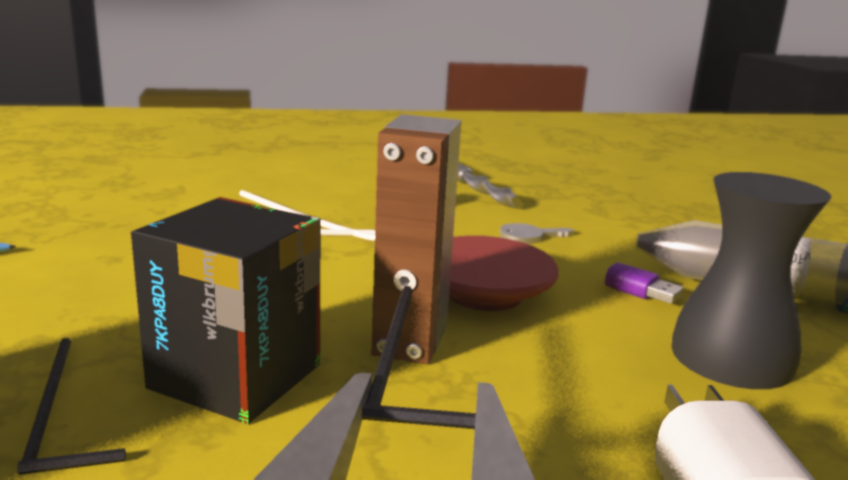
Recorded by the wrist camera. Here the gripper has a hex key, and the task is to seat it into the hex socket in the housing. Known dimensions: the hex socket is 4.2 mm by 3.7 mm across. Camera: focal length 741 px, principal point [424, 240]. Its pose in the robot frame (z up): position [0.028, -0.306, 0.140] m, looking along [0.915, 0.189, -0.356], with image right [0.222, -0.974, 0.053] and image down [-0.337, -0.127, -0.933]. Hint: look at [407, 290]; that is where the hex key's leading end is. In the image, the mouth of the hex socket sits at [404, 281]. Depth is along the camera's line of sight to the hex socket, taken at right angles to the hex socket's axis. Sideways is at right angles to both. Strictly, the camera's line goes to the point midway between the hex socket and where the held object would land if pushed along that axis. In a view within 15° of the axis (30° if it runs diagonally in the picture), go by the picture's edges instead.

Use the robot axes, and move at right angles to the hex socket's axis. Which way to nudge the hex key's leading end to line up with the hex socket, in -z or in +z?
-z
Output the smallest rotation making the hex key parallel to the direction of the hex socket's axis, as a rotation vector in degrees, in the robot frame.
[0, 0, -7]
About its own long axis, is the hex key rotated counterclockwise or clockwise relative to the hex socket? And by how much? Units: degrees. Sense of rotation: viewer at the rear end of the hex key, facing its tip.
counterclockwise, 1°
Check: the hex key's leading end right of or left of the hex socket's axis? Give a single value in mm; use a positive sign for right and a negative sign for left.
2.5
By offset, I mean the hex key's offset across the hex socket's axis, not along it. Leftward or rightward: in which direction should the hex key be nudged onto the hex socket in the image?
Leftward
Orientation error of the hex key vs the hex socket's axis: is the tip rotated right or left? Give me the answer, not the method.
left
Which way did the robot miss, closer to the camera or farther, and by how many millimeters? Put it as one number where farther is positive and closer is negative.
-3.4 mm
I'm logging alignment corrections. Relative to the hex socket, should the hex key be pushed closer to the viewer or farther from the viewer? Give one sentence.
It should be pushed farther from the viewer.
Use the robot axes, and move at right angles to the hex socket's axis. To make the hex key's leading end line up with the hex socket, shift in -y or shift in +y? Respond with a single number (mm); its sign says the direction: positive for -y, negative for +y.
-3.8
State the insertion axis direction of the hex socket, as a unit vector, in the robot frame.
[1.00, 0.00, 0.00]
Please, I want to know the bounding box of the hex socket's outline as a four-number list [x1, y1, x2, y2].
[399, 276, 410, 286]
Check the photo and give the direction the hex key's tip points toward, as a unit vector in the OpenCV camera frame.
[0.10, -0.34, 0.93]
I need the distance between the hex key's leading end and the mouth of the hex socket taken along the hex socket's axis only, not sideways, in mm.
11.1 mm
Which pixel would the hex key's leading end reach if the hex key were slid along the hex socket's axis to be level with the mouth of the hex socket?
[415, 277]
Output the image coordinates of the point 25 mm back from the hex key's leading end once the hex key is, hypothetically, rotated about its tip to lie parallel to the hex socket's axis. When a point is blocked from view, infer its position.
[387, 322]
